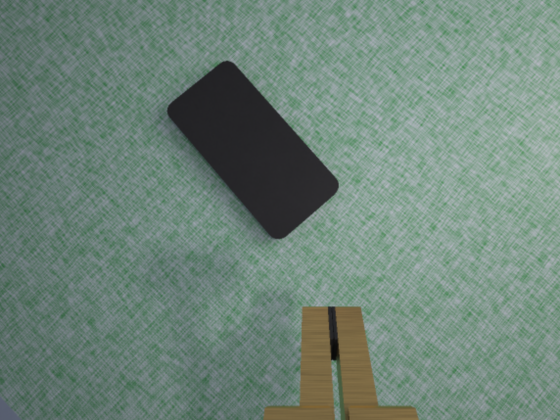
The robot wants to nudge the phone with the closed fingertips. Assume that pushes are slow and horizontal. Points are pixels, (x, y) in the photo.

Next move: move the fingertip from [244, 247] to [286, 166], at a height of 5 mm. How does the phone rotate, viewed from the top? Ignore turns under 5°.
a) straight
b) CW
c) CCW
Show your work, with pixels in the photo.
In the photo, it goes mostly up.
The center of mass is at [252, 148].
The push's line passes right of the center of mass.
Pushing up, right of the center of mass, turns it counterclockwise.
Answer: c
